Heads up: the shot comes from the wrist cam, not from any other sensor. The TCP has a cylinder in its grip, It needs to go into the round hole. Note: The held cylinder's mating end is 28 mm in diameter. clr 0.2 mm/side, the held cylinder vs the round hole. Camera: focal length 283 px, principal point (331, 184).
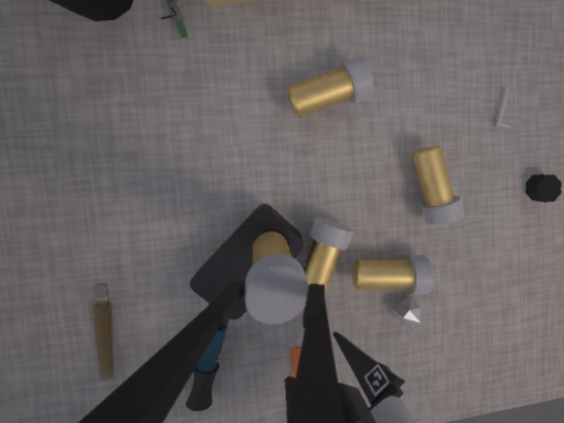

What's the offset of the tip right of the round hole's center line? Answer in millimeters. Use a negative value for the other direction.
-1.5

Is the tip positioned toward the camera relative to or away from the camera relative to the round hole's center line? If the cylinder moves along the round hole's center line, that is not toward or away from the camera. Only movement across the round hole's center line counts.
toward

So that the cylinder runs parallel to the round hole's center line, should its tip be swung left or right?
right

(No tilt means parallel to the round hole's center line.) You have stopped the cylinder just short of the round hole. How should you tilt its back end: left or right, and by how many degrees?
Left, 8.0°

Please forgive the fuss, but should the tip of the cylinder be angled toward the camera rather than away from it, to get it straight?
No
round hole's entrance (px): (272, 247)
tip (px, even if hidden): (270, 247)
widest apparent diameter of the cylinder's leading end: 30 px
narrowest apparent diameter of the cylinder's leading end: 27 px

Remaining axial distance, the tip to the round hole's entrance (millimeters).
Can't tell exactly at this size: roughly 0 to 21 mm. A closer look would settle it.
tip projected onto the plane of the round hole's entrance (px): (271, 242)
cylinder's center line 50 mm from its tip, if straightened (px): (265, 269)
